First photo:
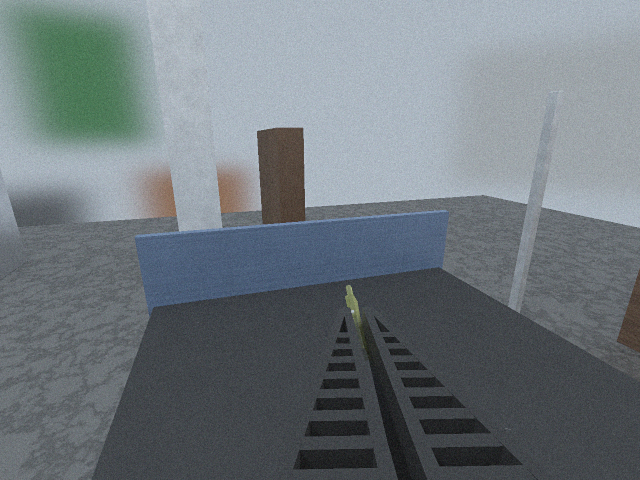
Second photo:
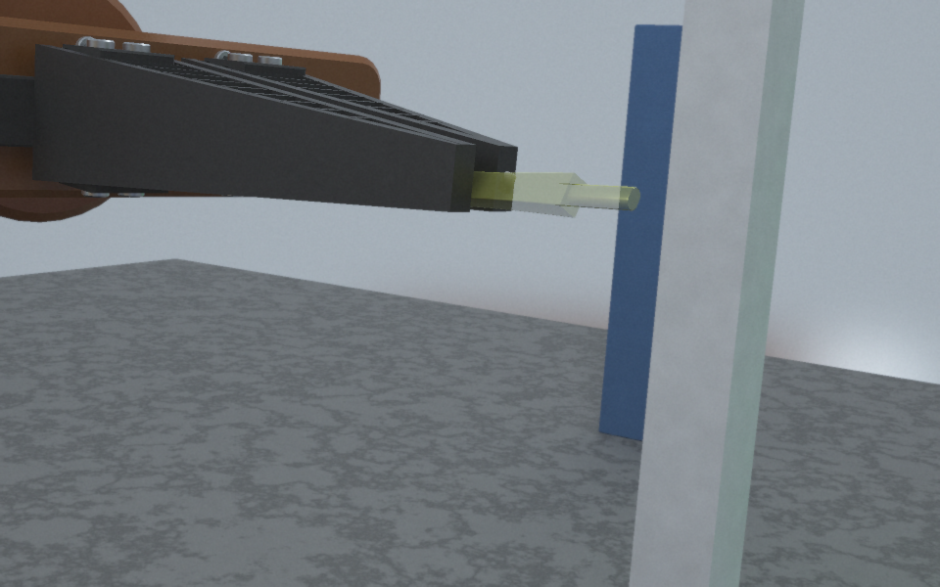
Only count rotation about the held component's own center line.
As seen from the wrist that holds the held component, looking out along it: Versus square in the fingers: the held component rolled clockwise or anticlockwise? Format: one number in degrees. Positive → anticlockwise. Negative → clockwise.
30
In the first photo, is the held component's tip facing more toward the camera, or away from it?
Away
